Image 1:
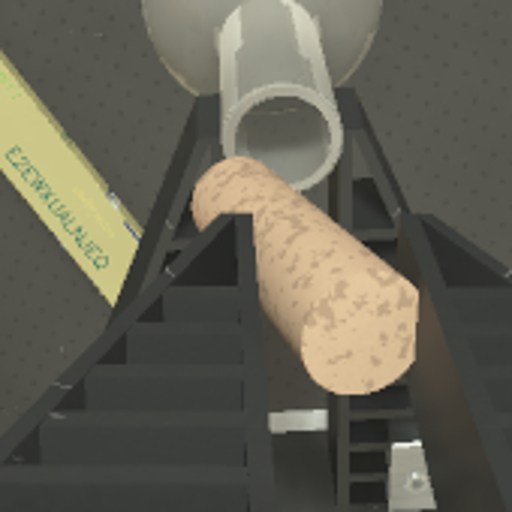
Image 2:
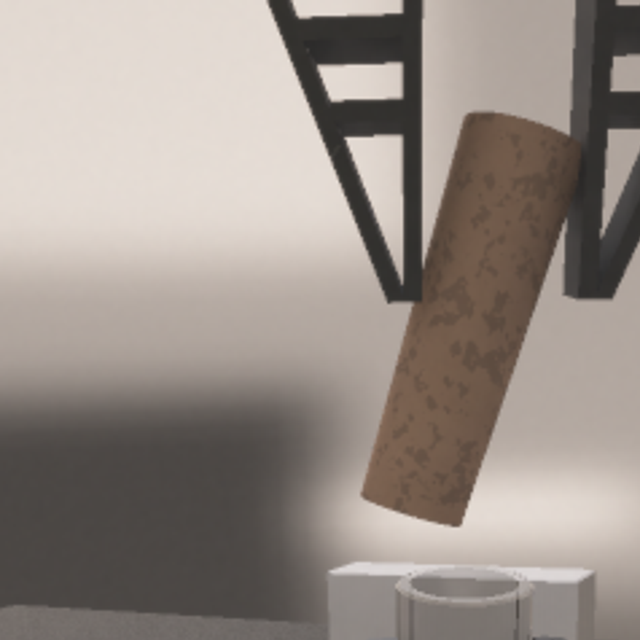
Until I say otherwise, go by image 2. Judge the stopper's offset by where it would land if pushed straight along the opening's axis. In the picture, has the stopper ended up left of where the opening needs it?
Yes
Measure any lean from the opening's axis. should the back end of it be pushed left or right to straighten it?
left
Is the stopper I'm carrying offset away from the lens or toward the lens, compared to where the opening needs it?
It's offset toward the lens.
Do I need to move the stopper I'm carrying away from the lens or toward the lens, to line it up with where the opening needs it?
I need to move it away from the lens.
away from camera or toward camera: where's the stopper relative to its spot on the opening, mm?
toward camera, 5 mm
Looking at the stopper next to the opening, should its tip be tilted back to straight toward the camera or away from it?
Its tip should be tilted back away from the camera.
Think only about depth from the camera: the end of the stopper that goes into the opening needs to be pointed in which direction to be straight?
Away from the camera
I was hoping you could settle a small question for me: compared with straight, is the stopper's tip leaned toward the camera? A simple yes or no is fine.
Yes
